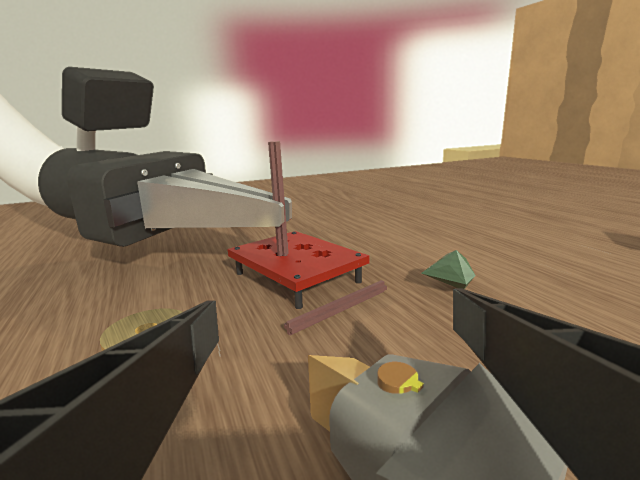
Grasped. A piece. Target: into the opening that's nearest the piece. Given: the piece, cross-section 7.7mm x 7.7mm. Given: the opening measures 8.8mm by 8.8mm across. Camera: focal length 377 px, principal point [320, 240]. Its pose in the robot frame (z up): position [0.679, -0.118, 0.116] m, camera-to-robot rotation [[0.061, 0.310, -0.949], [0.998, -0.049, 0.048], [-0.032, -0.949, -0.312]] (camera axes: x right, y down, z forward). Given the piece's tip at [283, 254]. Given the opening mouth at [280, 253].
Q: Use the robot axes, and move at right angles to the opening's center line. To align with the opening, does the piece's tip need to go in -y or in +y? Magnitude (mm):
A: -y, 2.2 mm
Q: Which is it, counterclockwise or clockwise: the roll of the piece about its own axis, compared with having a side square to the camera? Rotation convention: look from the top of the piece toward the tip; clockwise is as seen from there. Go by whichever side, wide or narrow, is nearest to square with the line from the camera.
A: counterclockwise
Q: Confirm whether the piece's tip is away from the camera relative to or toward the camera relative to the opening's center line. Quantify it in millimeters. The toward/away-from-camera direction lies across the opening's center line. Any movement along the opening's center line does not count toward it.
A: toward, 3.0 mm
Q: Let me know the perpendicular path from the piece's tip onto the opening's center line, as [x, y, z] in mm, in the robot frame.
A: [-2.9, -2.2, 0.0]
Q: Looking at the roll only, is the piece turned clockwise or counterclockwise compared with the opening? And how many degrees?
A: Unclear from this view: somewhere between 28° clockwise and 16° counterclockwise. I'd look again from closer, or from another side.
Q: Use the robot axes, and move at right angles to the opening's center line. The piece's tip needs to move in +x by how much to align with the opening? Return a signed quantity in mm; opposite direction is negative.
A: -2.9
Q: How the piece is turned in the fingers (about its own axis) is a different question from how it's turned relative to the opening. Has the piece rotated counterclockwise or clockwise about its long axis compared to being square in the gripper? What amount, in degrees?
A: Can't tell exactly from this view: somewhere between 62° clockwise and 18° clockwise. I'd look again from closer, or from another side.
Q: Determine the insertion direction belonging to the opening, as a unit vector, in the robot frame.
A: [0.00, 0.00, -1.00]
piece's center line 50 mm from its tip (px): [277, 186]
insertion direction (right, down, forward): [0.03, 0.95, 0.31]
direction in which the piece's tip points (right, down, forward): [0.05, 0.95, 0.30]
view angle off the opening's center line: 70°
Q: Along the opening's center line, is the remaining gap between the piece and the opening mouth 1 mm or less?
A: yes
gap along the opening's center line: 0.2 mm
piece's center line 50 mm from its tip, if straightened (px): [278, 186]
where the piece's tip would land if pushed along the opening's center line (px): [283, 255]
